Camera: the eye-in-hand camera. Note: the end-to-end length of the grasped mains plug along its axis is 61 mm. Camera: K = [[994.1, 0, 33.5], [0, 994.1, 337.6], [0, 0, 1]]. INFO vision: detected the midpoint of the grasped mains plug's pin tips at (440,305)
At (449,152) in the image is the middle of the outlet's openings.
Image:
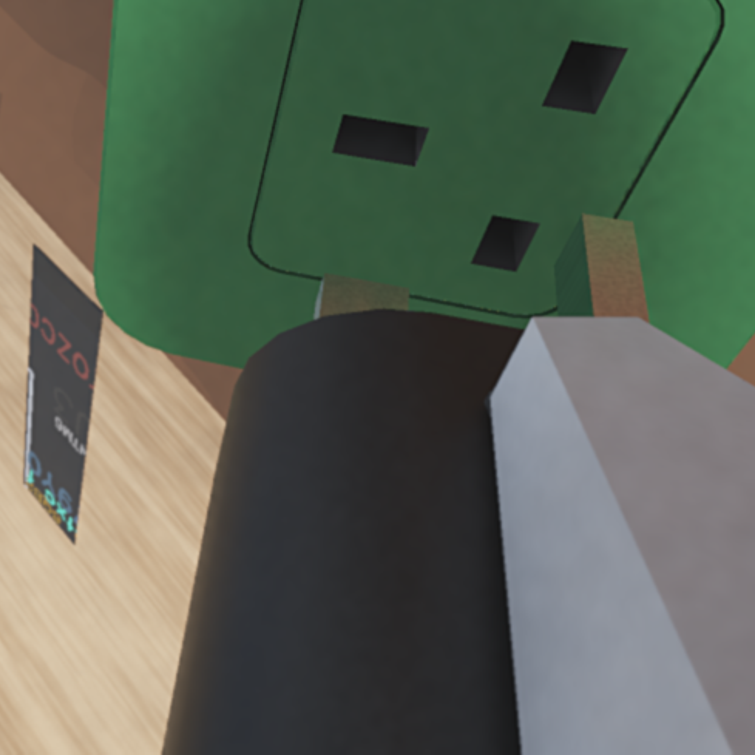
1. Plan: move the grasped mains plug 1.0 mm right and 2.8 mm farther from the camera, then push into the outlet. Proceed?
Not yet. That move goes the wrong way. Tilt the grasped mains plug's tail end 3° closer to the camera, pivoting on its leading end. Move the grasped mains plug 1.0 mm right and 2.8 mm closer to the camera. Then guide it straight in.

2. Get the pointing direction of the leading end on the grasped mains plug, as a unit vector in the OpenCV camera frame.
[0.27, -0.73, 0.62]

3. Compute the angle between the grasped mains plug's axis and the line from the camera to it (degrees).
45

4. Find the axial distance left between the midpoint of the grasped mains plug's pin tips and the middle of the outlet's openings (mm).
21.6

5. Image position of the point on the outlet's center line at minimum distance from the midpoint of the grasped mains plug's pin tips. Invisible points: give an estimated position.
(451,283)

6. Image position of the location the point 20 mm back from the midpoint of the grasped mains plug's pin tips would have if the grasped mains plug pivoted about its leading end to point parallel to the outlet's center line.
(441,467)
